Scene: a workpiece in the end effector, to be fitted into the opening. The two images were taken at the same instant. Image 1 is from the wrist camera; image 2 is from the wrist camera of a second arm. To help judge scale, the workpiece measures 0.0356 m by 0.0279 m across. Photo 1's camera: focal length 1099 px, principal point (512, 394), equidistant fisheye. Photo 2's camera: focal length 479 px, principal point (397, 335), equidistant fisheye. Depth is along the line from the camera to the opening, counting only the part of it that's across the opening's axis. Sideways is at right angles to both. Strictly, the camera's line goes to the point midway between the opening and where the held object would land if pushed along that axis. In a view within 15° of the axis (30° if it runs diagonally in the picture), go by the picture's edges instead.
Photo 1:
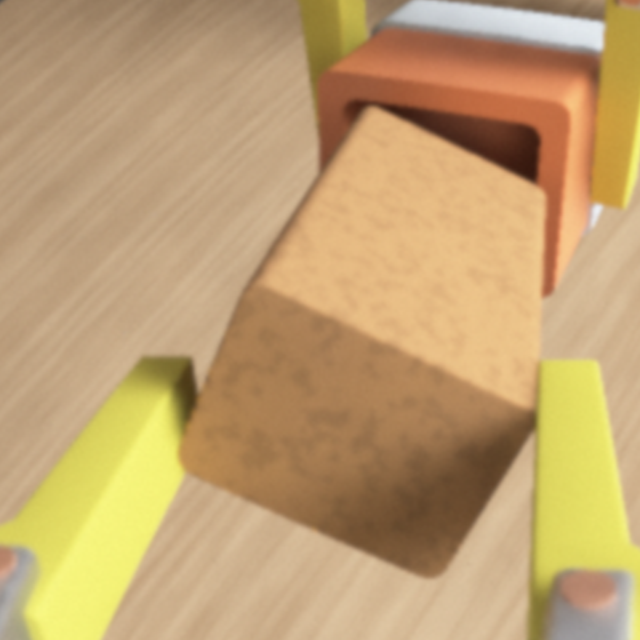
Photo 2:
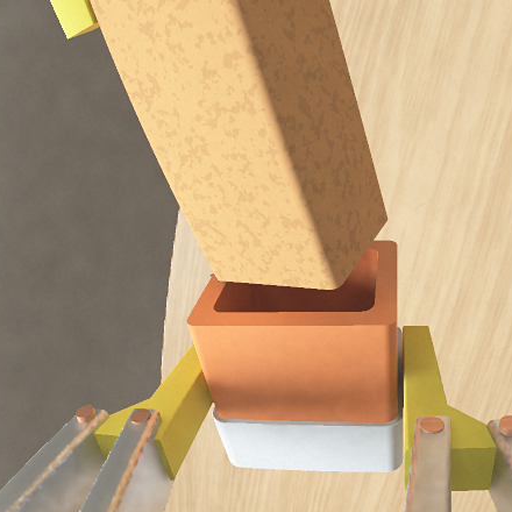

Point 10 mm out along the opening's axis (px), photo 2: (295, 239)
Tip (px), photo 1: (423, 214)
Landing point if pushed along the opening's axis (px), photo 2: (303, 270)
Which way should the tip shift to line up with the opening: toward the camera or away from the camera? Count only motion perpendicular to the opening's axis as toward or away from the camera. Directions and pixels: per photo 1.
Toward
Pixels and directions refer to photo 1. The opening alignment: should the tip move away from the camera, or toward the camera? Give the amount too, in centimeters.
Toward, 0.3 cm
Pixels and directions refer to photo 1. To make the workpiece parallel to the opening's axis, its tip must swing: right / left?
Right
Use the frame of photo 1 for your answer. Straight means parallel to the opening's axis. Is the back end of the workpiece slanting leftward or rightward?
It slants rightward.
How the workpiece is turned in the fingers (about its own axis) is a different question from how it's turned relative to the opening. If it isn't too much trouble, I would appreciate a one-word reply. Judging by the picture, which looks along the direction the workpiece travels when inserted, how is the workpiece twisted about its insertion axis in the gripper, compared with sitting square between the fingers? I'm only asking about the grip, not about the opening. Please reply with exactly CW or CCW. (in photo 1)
CW
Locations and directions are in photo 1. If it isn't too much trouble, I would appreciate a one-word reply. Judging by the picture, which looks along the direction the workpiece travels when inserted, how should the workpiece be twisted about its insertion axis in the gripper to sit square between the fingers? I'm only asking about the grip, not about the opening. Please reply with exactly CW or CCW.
CCW
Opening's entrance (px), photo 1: (437, 185)
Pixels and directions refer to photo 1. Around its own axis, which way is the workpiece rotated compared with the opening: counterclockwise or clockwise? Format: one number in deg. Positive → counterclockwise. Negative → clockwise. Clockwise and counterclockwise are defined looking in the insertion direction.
-23
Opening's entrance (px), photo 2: (300, 277)
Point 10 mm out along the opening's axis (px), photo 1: (418, 207)
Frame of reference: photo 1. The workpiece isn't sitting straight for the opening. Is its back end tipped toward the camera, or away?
Toward
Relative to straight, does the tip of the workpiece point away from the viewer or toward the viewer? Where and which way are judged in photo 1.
away
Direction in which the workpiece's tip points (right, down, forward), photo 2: [0.21, 0.70, 0.68]
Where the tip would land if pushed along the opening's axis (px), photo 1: (434, 200)
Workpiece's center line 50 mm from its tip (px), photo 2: (224, 44)
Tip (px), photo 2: (301, 248)
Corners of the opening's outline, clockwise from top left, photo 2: (243, 251), (378, 248), (374, 311), (210, 312)
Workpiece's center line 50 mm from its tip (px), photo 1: (381, 341)
